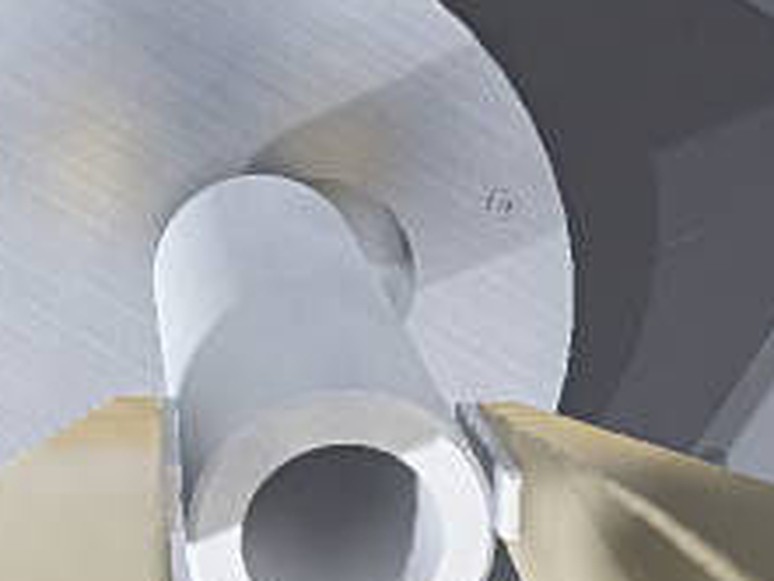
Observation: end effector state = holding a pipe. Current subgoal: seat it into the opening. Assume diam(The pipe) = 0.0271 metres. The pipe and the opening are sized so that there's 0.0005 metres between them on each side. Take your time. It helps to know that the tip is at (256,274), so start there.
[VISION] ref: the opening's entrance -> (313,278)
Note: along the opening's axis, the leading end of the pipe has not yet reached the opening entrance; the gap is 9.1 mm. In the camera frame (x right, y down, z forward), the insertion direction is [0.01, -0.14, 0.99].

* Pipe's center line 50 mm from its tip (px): (298,405)
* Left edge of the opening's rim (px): (211,278)
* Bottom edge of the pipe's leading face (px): (254,372)
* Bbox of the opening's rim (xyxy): [211, 178, 415, 378]
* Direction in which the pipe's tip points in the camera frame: [-0.01, -0.23, 0.97]
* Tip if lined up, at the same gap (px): (319,291)
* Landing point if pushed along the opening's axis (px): (252,263)
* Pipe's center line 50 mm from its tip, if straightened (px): (285,359)
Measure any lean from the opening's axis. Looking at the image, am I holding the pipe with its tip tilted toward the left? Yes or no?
Yes
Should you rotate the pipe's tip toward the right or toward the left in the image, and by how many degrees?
Toward the right, 2°
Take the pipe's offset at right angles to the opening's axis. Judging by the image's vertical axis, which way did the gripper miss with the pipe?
Up
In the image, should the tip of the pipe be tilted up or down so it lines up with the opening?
down
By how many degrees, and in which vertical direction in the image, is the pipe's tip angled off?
6° up
